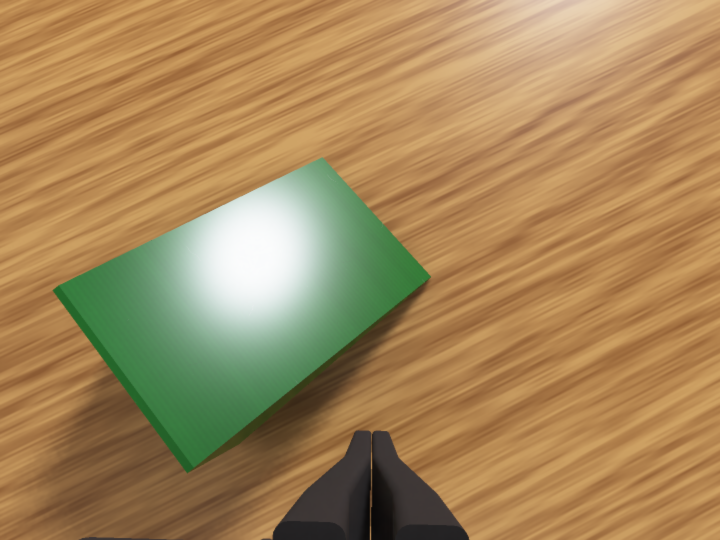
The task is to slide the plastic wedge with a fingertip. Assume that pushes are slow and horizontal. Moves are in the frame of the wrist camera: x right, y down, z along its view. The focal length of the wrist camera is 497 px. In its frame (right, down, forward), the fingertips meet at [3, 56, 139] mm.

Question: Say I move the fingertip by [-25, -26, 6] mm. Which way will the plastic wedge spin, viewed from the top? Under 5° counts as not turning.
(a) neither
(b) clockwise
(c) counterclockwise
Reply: a

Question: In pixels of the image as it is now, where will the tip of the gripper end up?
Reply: [285, 373]
